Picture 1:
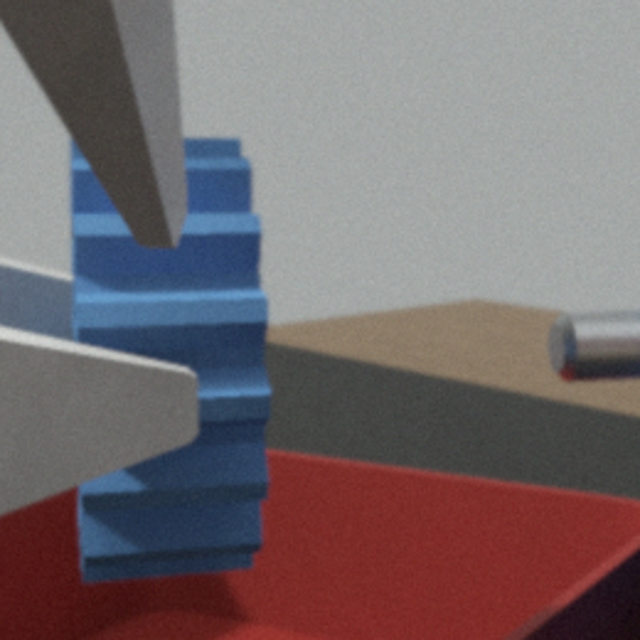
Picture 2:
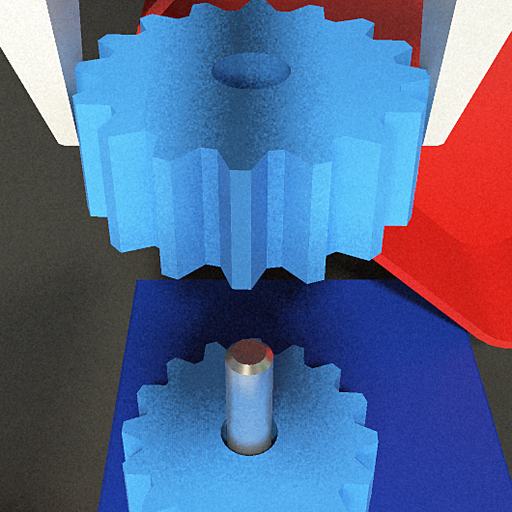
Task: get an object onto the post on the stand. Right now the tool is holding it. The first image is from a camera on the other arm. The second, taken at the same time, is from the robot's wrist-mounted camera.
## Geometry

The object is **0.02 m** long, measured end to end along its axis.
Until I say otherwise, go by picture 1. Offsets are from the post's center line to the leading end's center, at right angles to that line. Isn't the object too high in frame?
Yes
